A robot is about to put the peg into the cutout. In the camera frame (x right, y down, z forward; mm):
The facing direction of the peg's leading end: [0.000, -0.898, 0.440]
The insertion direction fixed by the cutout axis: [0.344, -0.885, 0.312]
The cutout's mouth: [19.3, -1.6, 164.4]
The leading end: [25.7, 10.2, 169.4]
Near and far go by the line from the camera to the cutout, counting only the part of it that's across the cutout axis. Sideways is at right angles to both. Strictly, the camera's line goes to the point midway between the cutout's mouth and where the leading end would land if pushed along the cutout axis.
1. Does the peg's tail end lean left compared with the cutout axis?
no
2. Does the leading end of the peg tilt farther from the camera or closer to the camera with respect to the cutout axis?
farther
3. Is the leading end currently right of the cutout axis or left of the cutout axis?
right
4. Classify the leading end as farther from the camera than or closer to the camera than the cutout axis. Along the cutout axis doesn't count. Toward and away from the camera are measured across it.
farther
